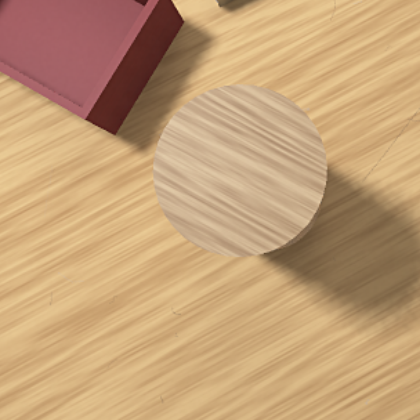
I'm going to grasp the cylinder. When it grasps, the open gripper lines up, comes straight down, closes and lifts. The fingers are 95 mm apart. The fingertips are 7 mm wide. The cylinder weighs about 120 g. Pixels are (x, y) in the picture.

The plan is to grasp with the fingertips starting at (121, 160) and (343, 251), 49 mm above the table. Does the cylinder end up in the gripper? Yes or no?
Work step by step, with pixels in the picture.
Way in: clear.
The fingers overlap it by 33 mm from their tips.
Width at the pads: 55 mm
Once gripped, the pads press on it about 10° from head-on.
Weight: about 120 g
Center of mass: (256, 185), 12 mm horizontally from the middle of where it's gripped
The pads can hold that.
Answer: Yes
